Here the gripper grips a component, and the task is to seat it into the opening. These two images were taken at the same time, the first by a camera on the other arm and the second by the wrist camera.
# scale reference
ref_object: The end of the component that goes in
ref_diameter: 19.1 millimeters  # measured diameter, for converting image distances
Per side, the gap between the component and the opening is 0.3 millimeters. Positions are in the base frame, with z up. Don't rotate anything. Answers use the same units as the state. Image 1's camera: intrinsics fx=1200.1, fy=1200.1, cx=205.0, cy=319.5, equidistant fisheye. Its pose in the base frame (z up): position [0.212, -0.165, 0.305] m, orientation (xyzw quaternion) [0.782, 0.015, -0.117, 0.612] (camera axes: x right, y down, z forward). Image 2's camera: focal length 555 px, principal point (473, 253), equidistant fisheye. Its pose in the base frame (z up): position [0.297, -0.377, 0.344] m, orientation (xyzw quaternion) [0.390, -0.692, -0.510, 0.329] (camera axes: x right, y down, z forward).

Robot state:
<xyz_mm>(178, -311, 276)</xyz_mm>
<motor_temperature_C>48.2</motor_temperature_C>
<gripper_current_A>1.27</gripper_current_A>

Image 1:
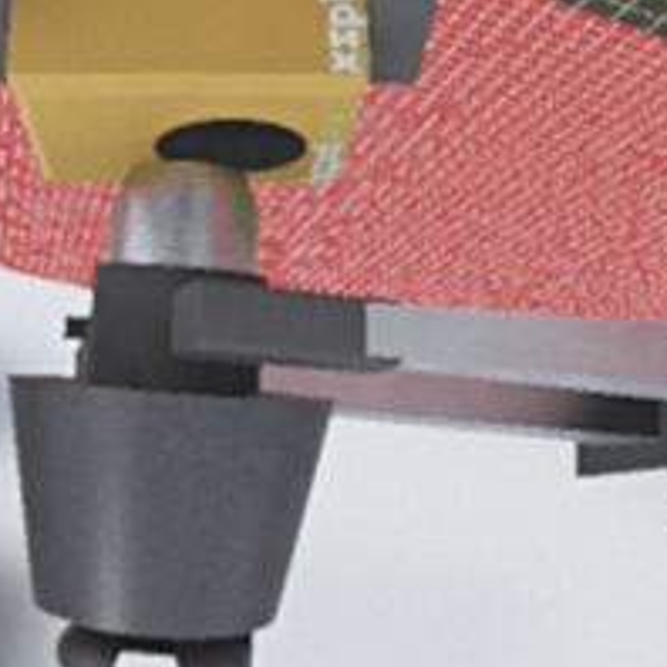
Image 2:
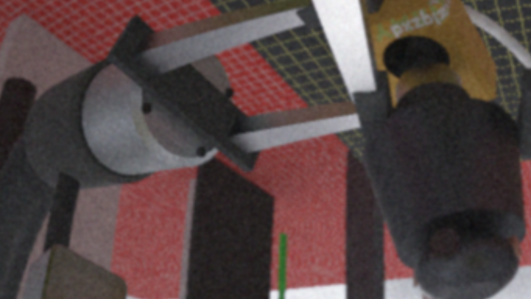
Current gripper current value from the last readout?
1.27 A

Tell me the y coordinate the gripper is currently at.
-311

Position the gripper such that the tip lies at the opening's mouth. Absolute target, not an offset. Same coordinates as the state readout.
(183, -311, 272)
